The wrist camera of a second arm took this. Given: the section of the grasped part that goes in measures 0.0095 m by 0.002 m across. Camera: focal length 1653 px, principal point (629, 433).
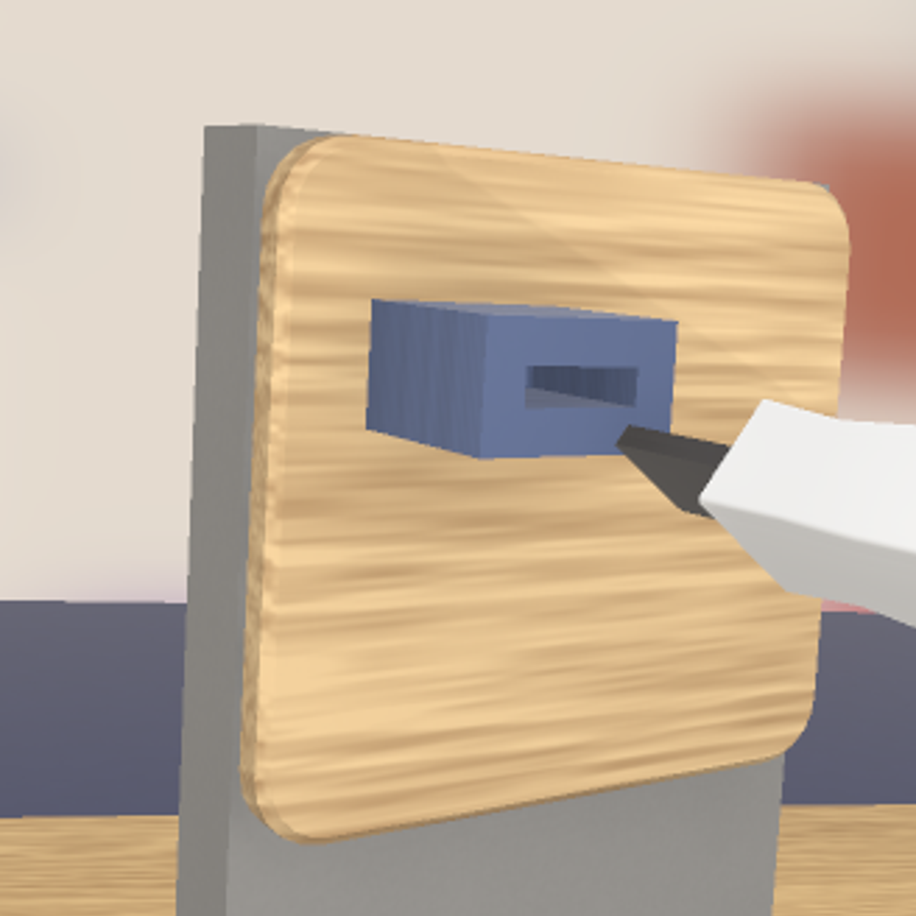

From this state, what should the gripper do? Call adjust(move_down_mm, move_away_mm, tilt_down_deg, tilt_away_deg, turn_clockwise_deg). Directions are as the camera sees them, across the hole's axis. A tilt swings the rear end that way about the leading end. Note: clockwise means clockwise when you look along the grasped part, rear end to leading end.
adjust(-5.2, -8.6, 0, 0, -38)
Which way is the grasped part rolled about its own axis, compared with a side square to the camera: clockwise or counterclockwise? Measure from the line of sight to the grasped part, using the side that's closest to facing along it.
Clockwise
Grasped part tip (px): (653, 468)
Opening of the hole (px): (582, 387)
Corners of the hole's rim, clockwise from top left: (526, 365), (638, 367), (635, 407), (524, 408)
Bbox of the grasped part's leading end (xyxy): [614, 426, 690, 508]
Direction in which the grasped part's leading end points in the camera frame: [-0.61, -0.13, 0.78]
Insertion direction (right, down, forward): [-0.61, -0.13, 0.78]
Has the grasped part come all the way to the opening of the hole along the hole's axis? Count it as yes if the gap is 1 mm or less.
Yes
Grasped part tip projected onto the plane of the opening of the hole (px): (652, 467)
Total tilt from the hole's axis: 0 deg
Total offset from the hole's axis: 10.1 mm
